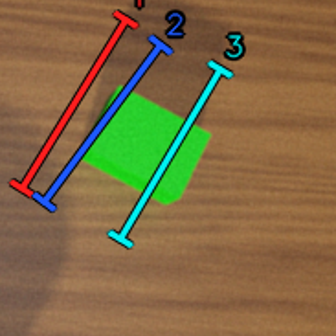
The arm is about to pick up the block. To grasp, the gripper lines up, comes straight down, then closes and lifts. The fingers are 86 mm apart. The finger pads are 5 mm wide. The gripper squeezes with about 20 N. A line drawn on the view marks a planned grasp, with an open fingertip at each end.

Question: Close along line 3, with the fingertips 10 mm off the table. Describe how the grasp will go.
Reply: It's held firmly, and lifts cleanly.
